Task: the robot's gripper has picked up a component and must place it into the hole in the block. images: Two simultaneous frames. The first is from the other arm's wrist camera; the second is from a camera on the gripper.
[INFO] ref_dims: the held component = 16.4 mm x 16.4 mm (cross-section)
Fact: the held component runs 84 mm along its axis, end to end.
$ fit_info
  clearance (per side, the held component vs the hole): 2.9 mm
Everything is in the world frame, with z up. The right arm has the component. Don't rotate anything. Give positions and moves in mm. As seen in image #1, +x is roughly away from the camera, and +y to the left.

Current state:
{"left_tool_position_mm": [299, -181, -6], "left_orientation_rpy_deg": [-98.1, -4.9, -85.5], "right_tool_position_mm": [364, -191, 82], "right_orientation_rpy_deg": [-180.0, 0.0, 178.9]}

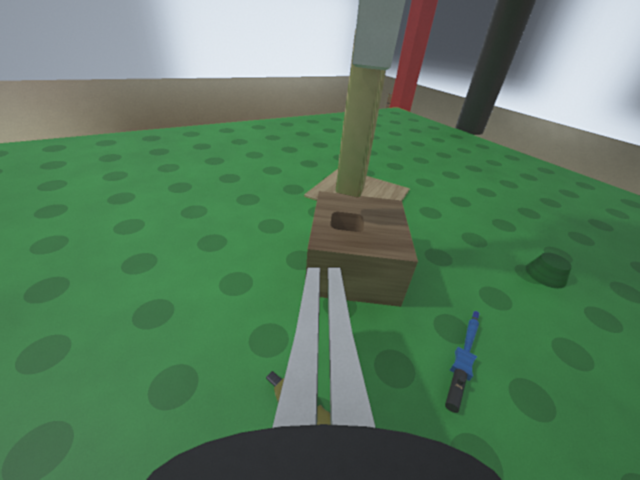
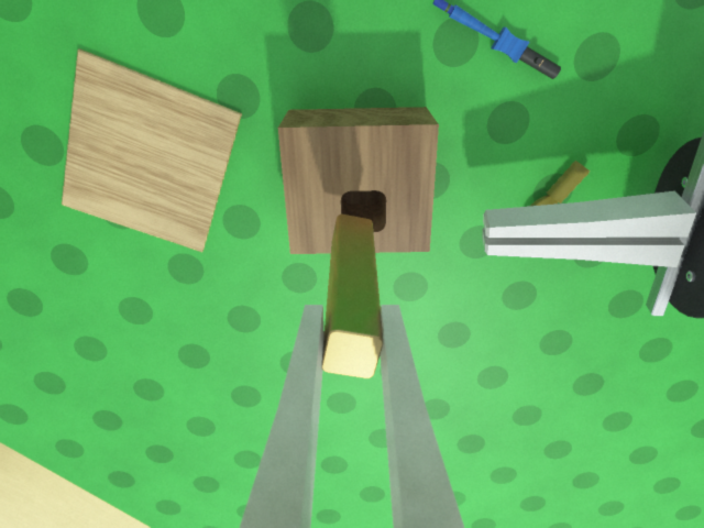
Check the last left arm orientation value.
[-98.1, -4.9, -85.5]
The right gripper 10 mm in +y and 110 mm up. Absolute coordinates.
[364, -181, 192]
